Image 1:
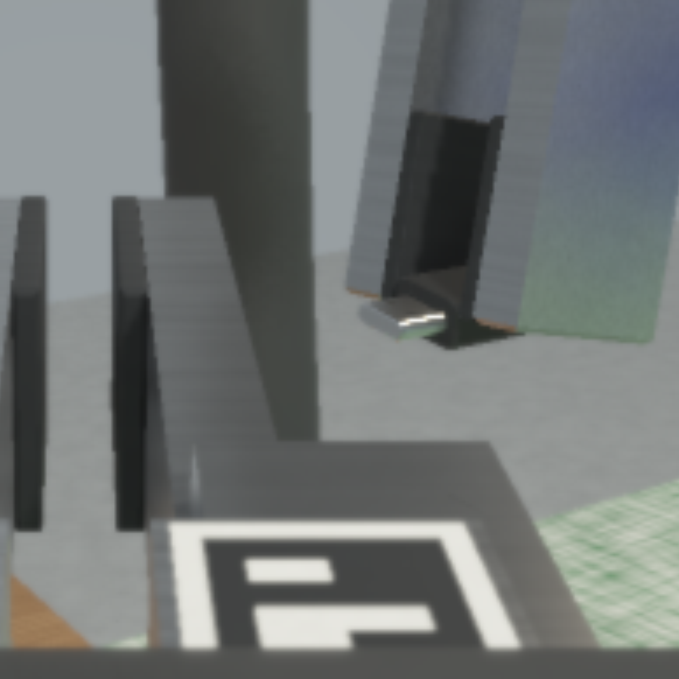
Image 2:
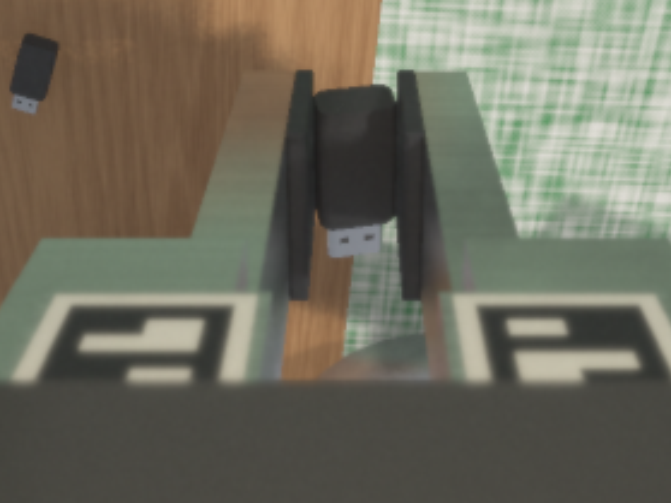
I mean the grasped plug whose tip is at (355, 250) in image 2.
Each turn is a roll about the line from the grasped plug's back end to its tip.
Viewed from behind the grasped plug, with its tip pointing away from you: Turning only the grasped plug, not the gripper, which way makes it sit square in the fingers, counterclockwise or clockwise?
clockwise

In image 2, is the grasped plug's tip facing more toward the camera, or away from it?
away
